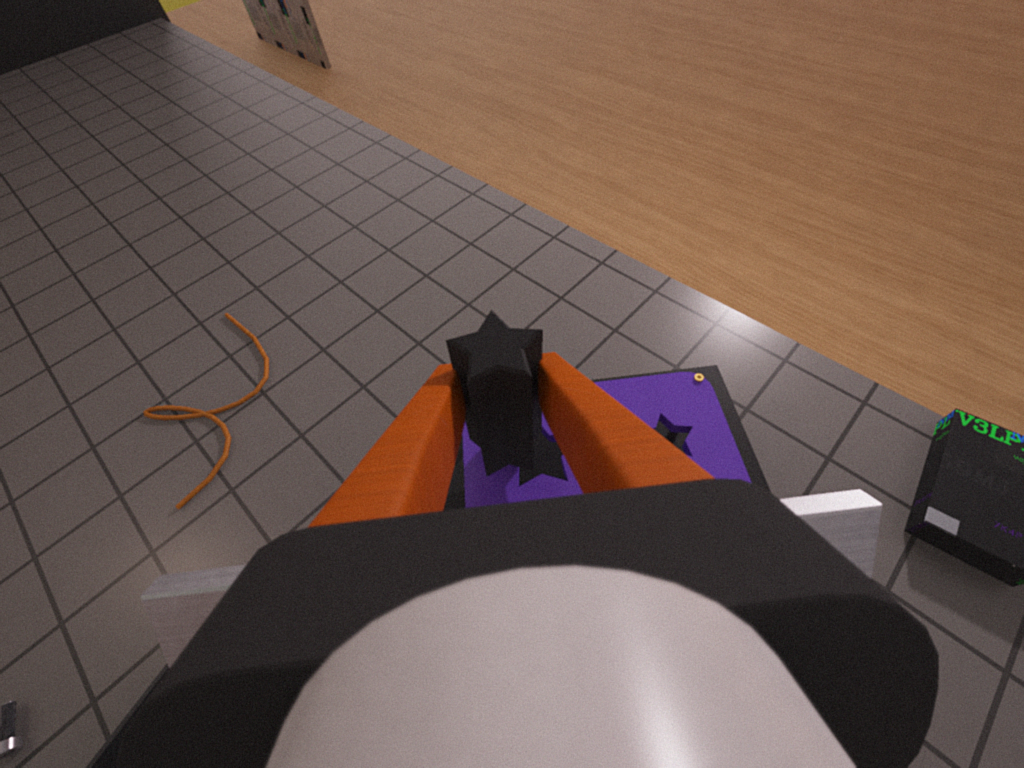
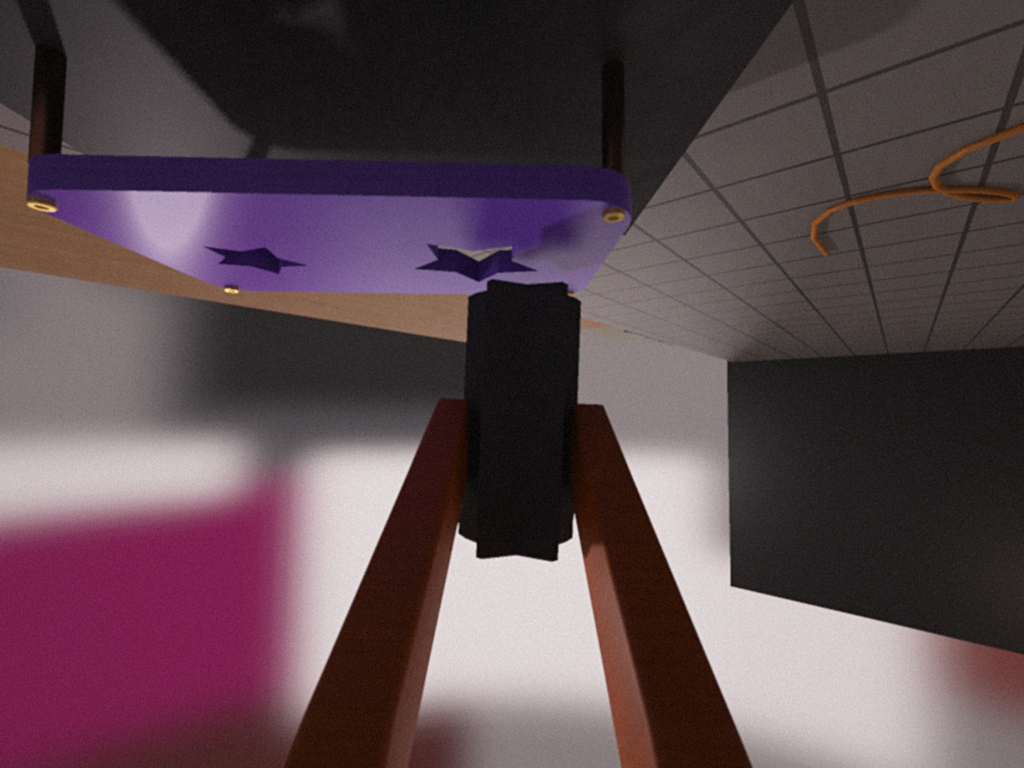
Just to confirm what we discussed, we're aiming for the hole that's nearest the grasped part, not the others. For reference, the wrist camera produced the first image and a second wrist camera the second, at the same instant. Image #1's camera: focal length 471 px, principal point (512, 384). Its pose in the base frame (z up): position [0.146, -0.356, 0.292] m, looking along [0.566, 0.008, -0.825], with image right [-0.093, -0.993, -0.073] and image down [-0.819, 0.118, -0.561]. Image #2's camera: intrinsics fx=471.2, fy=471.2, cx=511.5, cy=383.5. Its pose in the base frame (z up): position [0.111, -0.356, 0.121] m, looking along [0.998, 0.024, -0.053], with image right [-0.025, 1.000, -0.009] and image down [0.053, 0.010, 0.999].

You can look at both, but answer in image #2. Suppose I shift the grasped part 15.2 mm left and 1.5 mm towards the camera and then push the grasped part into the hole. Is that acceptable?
Yes. It's already straight, so go ahead.
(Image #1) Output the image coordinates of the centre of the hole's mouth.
(538, 452)
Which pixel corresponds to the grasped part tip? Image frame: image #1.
(507, 446)
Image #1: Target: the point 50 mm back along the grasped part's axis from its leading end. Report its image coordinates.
(500, 387)
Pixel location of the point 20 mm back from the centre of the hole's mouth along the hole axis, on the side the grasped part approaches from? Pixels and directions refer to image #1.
(537, 433)
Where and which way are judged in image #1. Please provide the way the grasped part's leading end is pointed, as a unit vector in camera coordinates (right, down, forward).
[0.05, 0.58, 0.81]
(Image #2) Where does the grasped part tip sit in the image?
(525, 291)
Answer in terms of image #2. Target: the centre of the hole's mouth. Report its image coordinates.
(475, 263)
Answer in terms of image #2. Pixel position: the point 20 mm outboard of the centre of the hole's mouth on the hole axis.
(474, 330)
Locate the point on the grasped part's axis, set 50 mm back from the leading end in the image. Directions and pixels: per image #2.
(519, 457)
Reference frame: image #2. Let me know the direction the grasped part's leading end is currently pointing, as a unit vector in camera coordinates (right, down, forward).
[0.04, -1.00, 0.03]
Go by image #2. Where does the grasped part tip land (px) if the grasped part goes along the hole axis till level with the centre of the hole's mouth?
(525, 266)
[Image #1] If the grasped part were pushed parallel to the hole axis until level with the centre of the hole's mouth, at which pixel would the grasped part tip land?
(508, 453)
